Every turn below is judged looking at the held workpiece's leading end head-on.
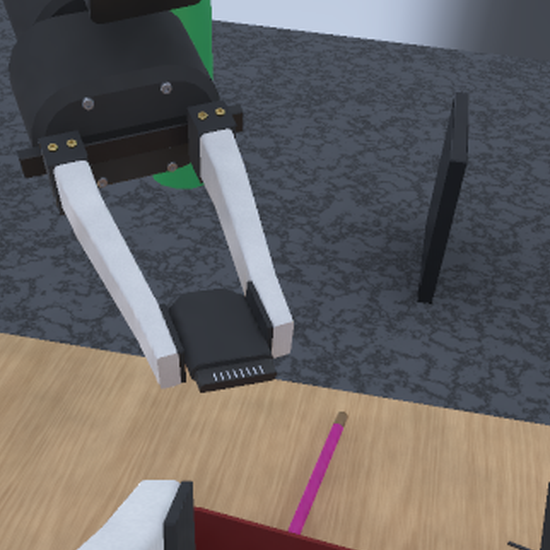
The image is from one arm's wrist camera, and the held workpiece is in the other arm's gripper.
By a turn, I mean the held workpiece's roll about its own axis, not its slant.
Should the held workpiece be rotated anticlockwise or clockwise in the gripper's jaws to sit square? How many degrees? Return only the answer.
10 degrees anticlockwise
